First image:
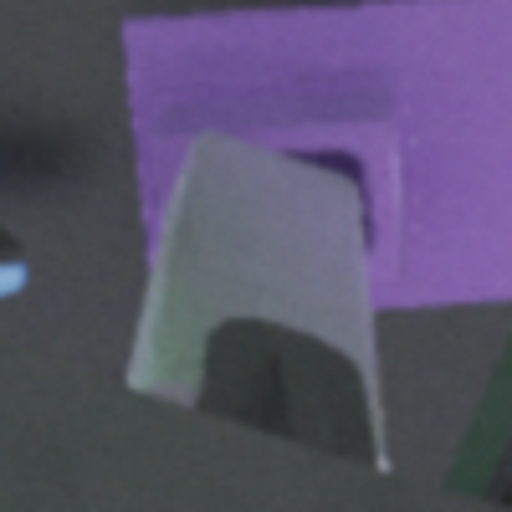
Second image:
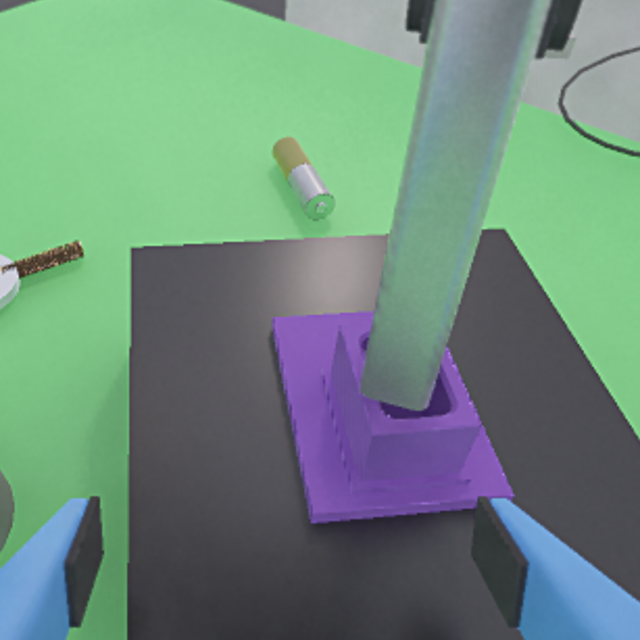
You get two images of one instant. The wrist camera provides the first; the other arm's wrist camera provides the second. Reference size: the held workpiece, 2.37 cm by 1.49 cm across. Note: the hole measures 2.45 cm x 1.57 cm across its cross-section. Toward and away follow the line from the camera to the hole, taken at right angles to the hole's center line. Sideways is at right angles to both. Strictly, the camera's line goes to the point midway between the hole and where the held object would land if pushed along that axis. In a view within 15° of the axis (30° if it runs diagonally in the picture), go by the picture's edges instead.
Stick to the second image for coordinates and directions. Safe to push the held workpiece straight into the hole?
Not yet. Tilt the held workpiece's tail end 4° toward the viewer, pivoting on its leading end. Roll it 26° anticlockwise, as seen from its tail end. Move the held workpiece 1.4 mm to the right and 2.2 mm away from the viewer. Then guide it straight in.
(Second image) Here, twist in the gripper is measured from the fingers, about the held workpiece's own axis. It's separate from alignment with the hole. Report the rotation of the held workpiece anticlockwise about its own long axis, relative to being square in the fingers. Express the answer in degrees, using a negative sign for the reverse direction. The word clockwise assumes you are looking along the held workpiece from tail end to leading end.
0
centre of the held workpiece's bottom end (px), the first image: (263, 203)
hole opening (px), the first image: (275, 211)
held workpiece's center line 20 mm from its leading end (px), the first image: (259, 253)
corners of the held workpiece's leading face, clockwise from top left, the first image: (199, 125), (365, 184), (325, 279), (161, 222)
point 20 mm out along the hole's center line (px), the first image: (261, 260)
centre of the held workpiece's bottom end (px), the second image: (400, 367)
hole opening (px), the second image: (405, 371)
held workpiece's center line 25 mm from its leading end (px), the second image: (422, 276)
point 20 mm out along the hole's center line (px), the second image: (425, 307)
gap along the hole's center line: 3.1 mm
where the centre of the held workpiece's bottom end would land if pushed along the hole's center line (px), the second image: (397, 376)
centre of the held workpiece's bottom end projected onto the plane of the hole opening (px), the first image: (265, 196)
